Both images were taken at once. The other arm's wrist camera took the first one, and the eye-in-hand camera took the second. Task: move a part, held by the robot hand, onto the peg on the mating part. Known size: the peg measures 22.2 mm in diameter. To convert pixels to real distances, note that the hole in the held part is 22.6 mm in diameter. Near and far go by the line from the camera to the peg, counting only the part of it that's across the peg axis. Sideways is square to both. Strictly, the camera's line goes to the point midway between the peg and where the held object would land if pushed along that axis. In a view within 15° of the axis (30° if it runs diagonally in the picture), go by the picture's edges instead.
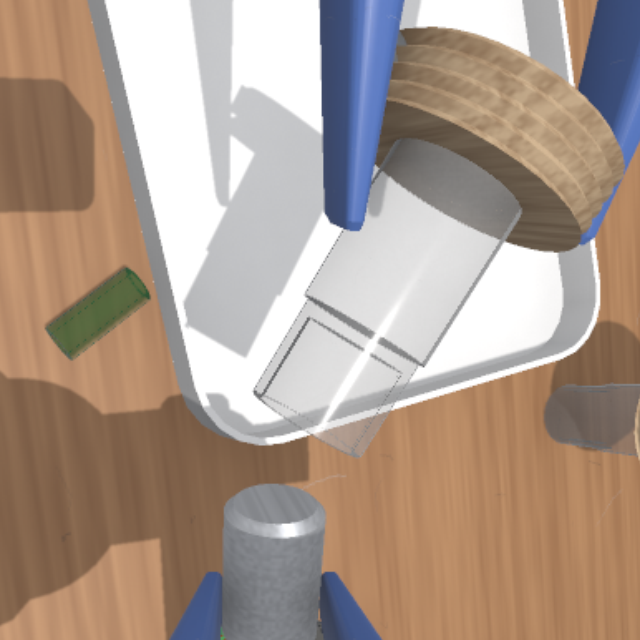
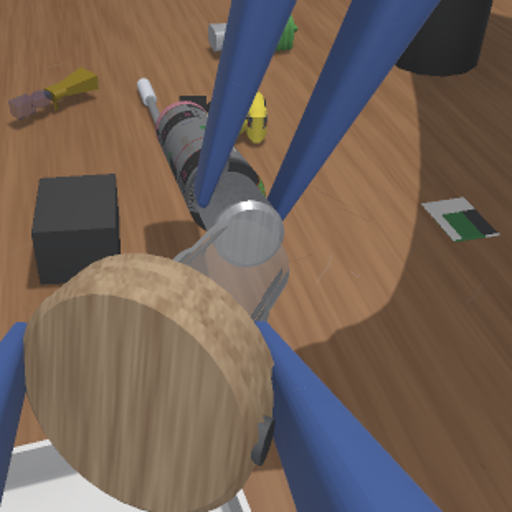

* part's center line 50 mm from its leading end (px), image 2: (170, 351)
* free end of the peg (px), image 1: (275, 502)

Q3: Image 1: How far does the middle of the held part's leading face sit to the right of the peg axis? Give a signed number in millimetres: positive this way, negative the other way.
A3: 5.6

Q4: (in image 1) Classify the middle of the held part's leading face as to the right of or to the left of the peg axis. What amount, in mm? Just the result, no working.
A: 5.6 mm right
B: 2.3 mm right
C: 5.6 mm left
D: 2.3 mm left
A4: A
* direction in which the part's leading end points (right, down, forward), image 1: [-0.51, 0.85, 0.14]
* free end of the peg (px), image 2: (250, 237)
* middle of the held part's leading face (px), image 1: (306, 424)
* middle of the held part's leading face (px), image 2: (243, 262)
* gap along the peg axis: 17.6 mm
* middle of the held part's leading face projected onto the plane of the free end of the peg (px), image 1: (301, 499)

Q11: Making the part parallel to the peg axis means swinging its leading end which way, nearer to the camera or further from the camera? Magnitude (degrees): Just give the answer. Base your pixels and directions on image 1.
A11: further, 15°

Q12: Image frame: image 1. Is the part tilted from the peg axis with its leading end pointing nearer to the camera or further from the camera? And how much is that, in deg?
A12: nearer, 15°
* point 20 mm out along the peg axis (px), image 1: (279, 416)

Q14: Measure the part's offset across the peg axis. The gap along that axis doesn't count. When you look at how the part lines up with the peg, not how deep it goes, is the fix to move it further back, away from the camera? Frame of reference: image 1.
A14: No

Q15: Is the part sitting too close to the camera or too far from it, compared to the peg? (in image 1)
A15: Too far
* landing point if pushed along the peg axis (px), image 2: (230, 238)
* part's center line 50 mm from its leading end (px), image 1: (437, 211)

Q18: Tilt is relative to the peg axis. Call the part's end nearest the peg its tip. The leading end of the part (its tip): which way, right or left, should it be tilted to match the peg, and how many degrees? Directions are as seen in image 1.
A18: Right, 28°

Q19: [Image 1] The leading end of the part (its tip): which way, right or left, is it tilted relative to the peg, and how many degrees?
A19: Left, 28°
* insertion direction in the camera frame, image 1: [-0.03, 0.93, 0.37]
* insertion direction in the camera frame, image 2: [-0.05, -0.31, 0.95]
